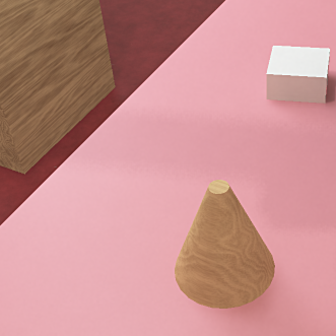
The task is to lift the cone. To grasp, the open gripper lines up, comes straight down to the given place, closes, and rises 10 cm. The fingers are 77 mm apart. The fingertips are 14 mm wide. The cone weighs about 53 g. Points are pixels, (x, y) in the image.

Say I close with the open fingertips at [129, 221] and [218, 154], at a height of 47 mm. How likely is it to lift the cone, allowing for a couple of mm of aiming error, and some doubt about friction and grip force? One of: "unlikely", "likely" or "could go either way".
unlikely
